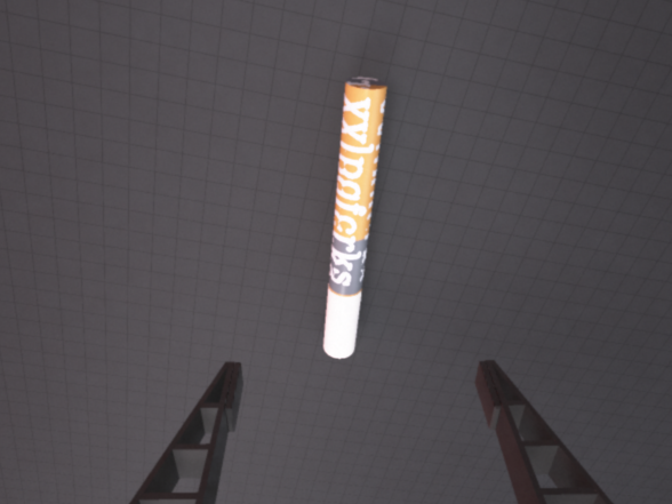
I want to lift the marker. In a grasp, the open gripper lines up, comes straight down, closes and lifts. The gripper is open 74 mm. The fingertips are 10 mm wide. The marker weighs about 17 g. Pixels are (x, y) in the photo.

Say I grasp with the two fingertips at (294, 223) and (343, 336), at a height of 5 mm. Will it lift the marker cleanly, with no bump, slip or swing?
No
